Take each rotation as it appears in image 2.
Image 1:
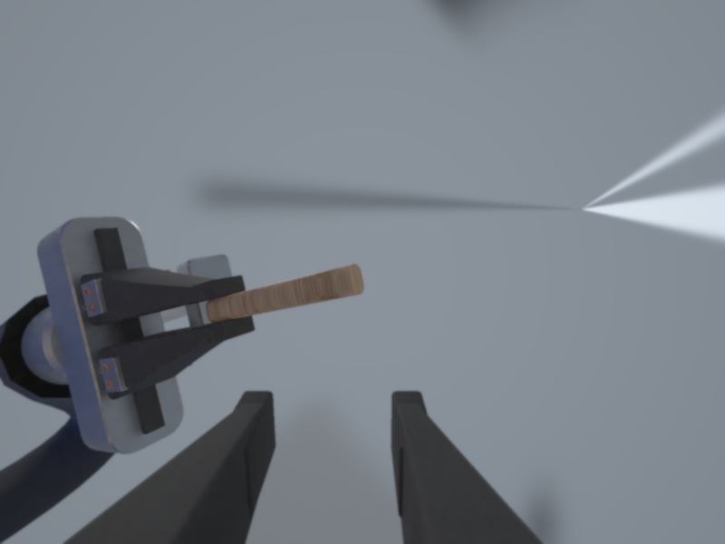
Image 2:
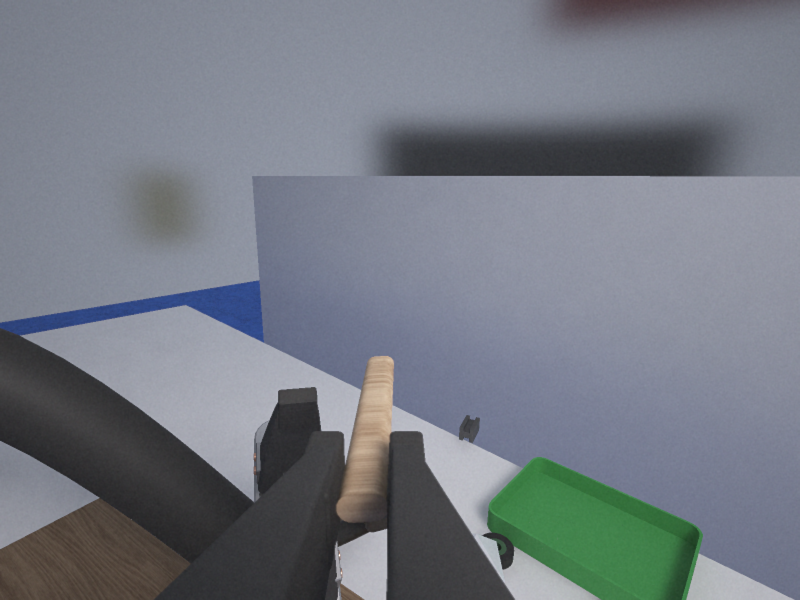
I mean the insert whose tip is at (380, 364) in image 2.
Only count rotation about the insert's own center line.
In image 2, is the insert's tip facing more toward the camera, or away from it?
Away

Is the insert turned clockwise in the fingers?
No
